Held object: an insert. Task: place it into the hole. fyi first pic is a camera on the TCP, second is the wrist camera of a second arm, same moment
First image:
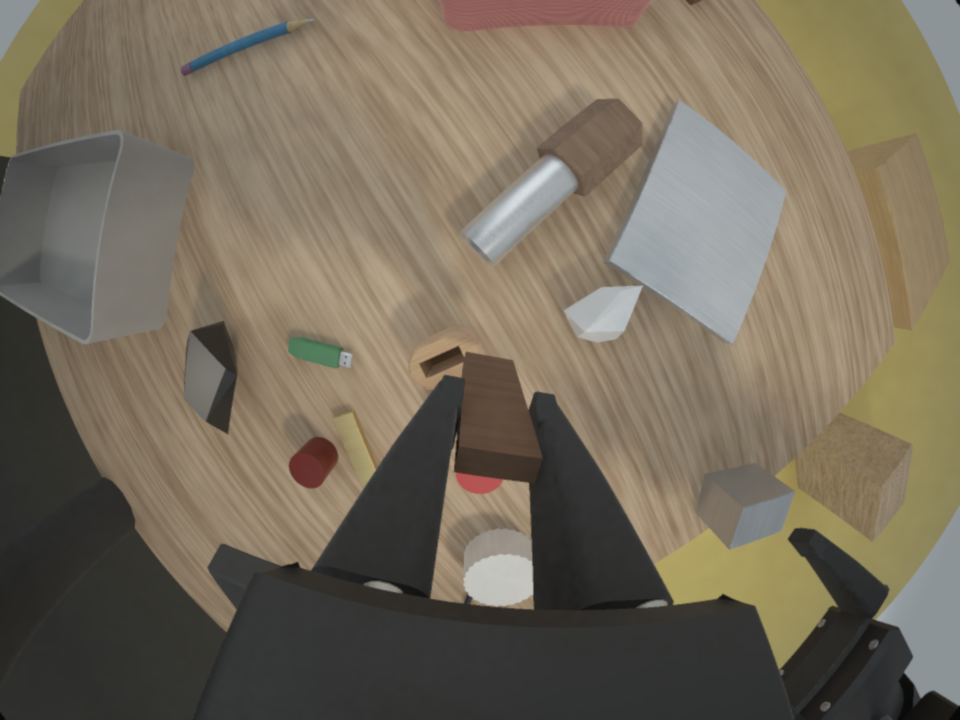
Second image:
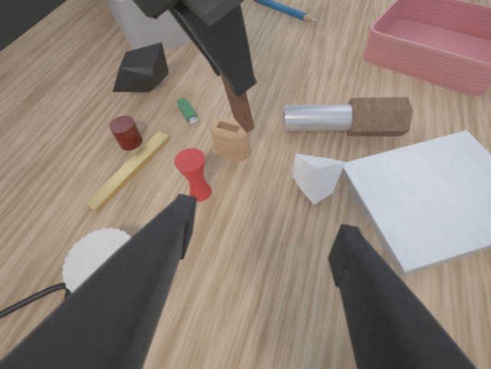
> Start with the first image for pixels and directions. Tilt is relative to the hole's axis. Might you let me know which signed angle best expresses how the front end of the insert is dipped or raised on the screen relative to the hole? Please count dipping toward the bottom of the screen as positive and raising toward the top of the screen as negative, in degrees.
-8°
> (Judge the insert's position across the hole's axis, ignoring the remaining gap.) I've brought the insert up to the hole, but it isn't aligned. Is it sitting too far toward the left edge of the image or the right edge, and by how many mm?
The right edge, 20.2 mm
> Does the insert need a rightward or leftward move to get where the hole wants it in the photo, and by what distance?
Leftward, 20.2 mm
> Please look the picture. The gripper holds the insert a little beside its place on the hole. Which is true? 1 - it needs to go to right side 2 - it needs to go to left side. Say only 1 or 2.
2
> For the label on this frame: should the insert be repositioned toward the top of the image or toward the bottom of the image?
Bottom
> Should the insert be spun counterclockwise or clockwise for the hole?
Counterclockwise
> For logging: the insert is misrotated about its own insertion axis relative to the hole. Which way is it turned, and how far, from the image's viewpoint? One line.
clockwise 35 degrees
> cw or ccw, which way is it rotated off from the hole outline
cw
